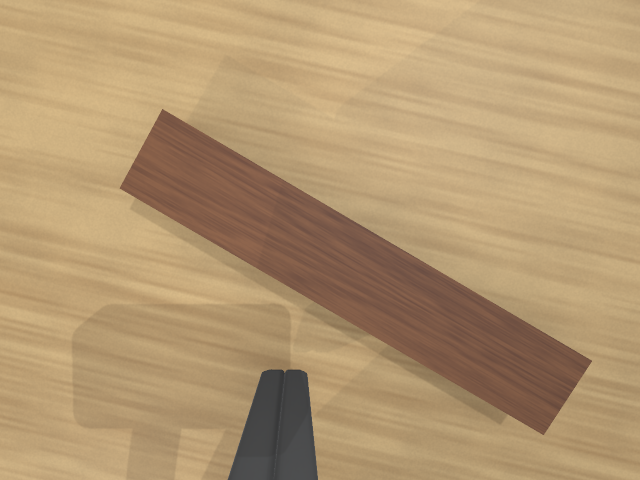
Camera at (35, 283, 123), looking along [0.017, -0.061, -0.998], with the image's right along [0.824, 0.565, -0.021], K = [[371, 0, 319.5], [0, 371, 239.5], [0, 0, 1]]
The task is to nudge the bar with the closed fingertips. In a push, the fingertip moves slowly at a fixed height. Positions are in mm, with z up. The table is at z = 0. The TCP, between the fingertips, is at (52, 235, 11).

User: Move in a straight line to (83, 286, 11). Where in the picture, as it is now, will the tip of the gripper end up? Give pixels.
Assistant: (466, 299)

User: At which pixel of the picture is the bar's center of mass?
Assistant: (353, 270)

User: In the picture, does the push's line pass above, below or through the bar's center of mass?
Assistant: Below it

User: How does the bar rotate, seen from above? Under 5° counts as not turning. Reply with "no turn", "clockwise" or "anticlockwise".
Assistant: anticlockwise
